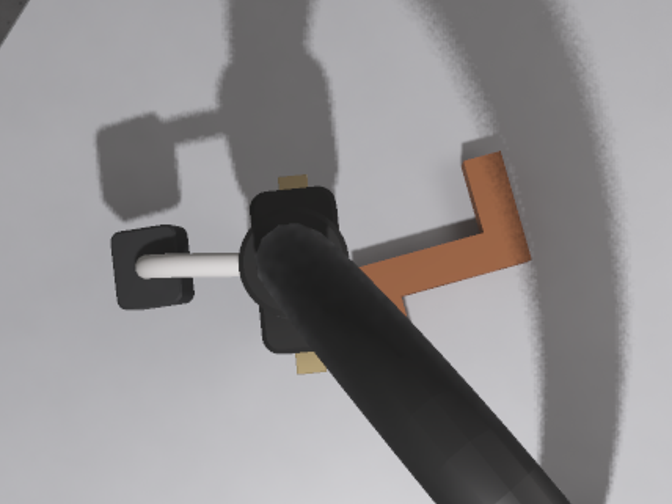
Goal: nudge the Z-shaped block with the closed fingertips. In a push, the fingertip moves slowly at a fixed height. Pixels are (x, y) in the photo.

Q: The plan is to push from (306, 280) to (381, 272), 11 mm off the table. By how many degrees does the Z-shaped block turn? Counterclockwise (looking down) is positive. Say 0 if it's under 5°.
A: 0
